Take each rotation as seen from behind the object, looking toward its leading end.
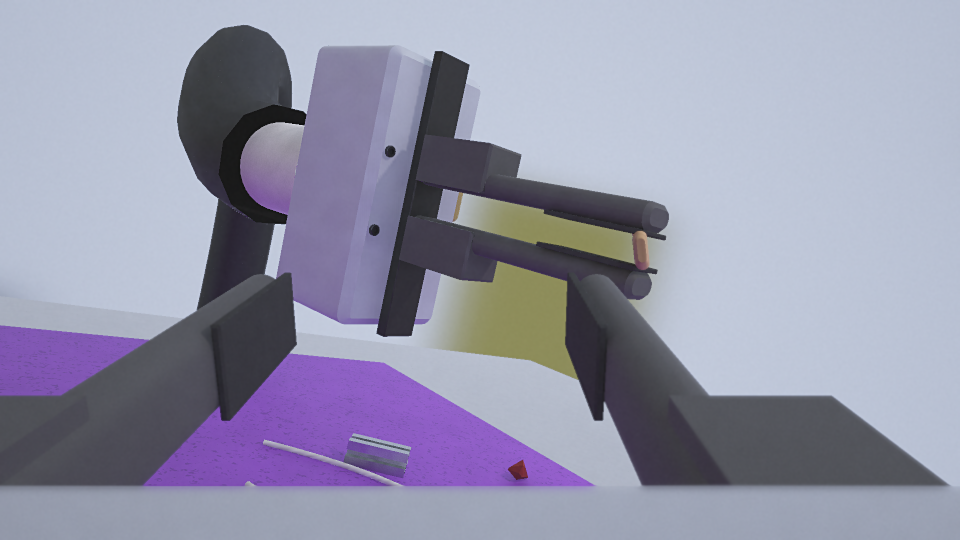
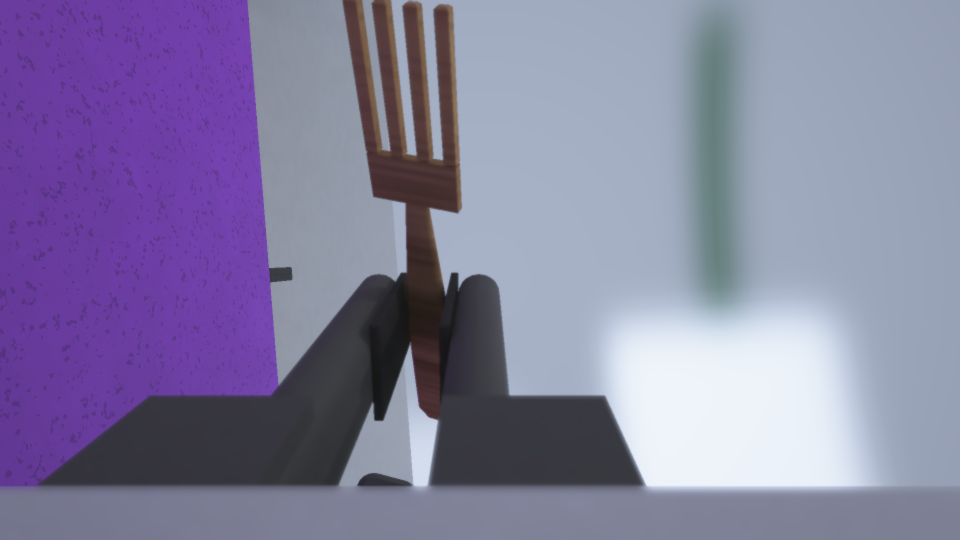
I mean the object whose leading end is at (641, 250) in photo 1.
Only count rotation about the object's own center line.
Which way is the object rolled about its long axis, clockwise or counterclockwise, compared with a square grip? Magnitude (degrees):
Clockwise, 20°
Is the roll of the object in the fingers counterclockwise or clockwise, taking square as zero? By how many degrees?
Clockwise, 20°
